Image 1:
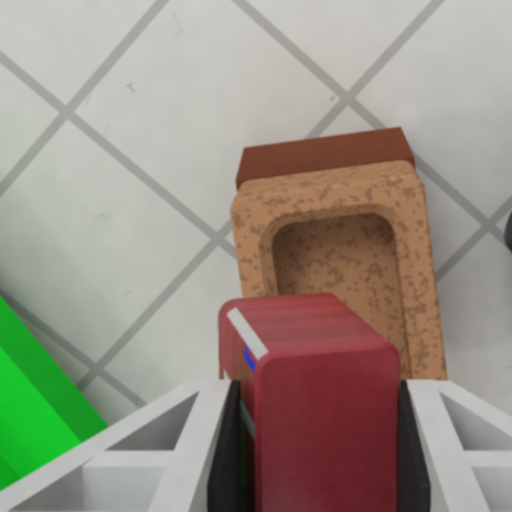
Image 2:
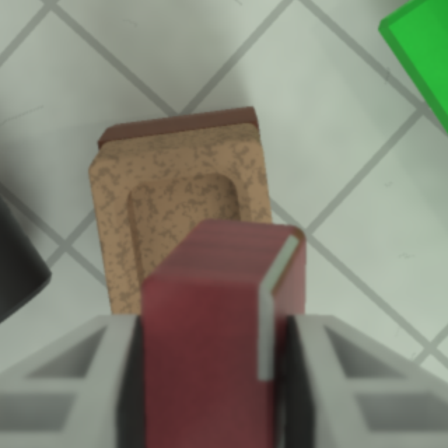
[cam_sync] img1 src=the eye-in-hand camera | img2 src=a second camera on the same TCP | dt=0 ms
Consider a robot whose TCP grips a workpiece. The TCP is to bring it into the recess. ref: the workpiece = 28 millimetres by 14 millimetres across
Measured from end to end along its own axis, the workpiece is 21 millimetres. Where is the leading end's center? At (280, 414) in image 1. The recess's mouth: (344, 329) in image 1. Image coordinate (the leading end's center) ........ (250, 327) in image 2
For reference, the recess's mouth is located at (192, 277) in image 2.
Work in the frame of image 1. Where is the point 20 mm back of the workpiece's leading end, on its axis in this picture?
(328, 489)
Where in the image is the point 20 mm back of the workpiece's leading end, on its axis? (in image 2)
(207, 404)
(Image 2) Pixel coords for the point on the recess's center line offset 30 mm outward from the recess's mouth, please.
(186, 361)
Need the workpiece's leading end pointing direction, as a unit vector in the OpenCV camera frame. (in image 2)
[0.26, -0.20, 0.94]
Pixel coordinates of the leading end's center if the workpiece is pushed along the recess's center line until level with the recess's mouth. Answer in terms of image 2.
(243, 264)
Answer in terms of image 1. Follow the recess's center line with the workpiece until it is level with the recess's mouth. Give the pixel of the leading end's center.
(287, 344)
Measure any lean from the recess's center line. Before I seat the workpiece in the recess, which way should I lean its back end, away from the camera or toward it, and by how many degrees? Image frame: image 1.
Away from the camera, by 2 degrees.
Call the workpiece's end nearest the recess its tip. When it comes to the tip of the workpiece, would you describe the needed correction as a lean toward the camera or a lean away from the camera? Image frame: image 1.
Toward
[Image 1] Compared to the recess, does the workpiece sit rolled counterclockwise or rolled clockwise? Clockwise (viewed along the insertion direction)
clockwise
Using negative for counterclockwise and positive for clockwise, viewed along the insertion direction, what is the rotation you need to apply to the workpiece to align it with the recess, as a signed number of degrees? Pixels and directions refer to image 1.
-8°
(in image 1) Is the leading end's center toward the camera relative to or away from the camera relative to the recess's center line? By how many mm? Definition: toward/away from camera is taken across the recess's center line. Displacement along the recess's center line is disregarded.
away, 2.3 mm
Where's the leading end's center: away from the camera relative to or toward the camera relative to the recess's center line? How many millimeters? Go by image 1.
away, 2.3 mm
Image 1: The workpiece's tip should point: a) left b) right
b
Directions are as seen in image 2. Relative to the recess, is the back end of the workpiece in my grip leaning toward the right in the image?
No
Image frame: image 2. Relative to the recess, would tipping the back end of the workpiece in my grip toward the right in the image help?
Yes
